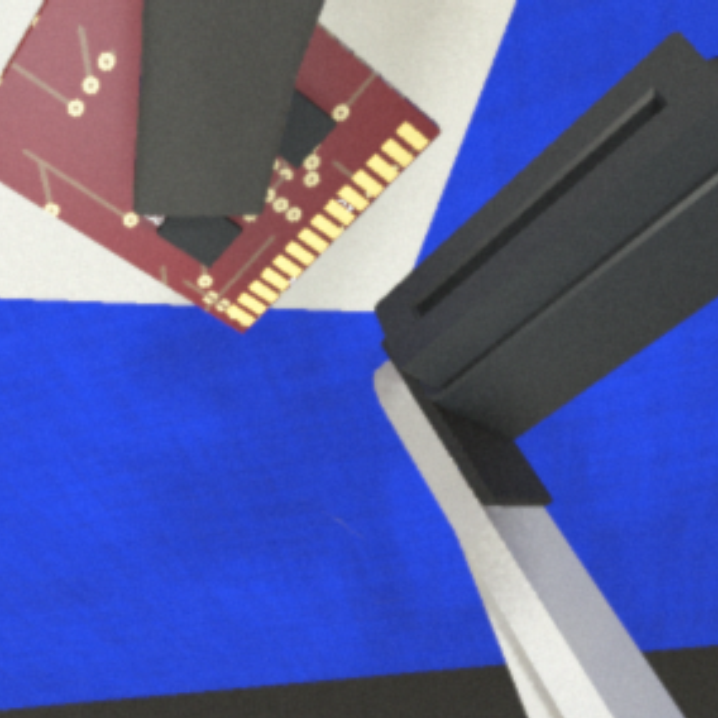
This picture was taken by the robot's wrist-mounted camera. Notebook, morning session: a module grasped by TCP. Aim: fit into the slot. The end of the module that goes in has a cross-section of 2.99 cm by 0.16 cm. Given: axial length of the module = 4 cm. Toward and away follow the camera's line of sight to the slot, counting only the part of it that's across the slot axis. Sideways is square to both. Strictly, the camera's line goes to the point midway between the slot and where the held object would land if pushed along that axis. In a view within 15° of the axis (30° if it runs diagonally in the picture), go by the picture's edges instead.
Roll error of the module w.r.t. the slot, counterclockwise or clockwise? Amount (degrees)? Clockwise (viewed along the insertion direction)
0°
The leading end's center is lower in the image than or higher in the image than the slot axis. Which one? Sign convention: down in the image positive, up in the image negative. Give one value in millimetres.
13.0
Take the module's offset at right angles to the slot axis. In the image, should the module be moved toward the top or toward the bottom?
Top
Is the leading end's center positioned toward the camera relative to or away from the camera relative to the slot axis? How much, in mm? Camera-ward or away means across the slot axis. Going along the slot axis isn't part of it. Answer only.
Away, 3.7 mm
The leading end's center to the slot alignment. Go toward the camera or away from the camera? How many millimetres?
Toward, 3.7 mm
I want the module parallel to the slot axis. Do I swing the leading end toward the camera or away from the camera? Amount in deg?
Away, 7°
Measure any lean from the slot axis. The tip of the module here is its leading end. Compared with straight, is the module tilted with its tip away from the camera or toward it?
It's tilted with its tip toward the camera.
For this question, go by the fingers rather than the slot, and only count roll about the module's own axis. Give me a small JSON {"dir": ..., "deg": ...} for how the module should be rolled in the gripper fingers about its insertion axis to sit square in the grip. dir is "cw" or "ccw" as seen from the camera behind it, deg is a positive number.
{"dir": "cw", "deg": 11}
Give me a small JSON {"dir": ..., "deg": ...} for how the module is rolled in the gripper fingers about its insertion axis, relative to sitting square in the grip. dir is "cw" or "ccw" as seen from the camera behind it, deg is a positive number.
{"dir": "ccw", "deg": 11}
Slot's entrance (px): (524, 215)
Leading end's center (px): (332, 239)
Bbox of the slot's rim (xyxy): [413, 94, 660, 316]
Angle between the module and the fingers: 56°
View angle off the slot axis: 47°
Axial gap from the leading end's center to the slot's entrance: 17.2 mm
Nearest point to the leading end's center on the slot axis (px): (429, 140)
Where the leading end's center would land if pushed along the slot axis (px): (428, 300)
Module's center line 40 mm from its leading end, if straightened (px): (36, 47)
